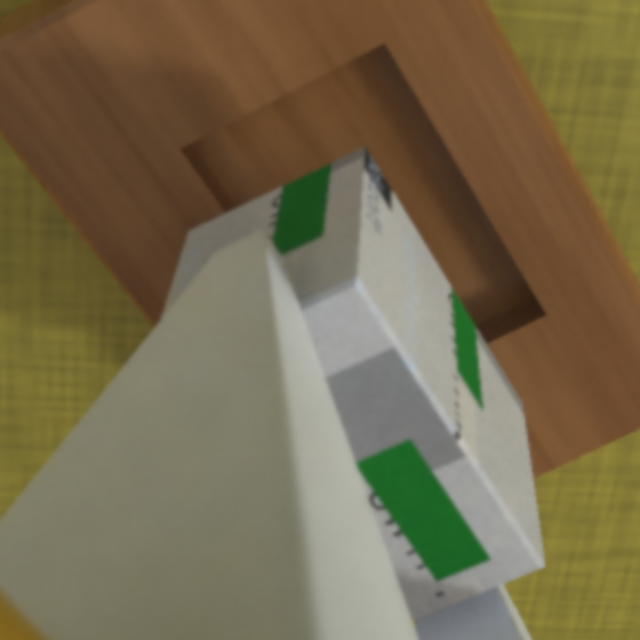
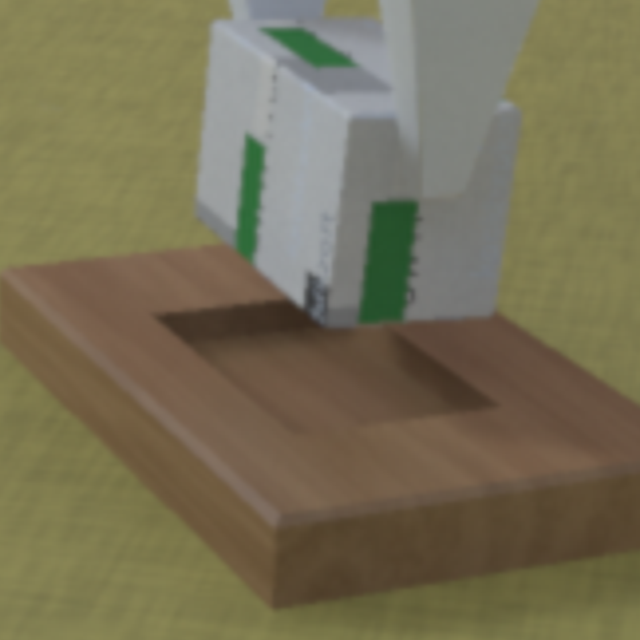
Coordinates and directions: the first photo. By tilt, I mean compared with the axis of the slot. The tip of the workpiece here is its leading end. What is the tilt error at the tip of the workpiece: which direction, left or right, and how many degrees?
Right, 4°
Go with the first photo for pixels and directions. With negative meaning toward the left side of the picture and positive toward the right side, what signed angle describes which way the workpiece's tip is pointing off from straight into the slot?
+4°
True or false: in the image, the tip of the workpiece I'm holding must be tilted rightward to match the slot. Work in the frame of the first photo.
False
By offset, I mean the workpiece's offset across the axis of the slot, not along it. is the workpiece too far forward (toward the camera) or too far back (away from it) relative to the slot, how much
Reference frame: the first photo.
too far back, 3.6 mm
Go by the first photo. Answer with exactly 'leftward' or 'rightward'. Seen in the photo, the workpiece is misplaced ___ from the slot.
leftward
